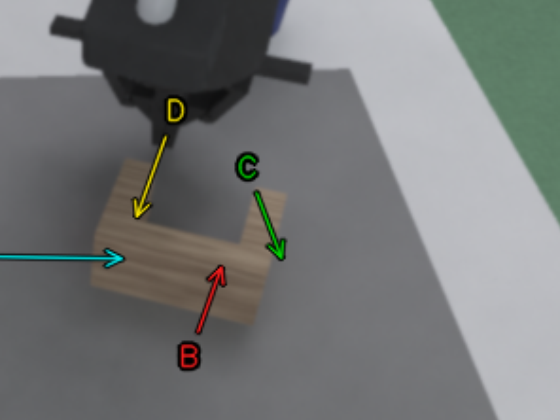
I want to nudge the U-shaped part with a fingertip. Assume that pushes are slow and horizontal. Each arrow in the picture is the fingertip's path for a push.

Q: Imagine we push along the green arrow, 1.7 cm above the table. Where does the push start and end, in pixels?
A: From (256, 192) to (281, 257)

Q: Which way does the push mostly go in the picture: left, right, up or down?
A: down

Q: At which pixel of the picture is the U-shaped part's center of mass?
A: (185, 248)

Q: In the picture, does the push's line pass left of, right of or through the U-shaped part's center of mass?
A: Right of it

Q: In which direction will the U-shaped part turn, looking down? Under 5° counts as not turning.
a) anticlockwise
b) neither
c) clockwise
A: c
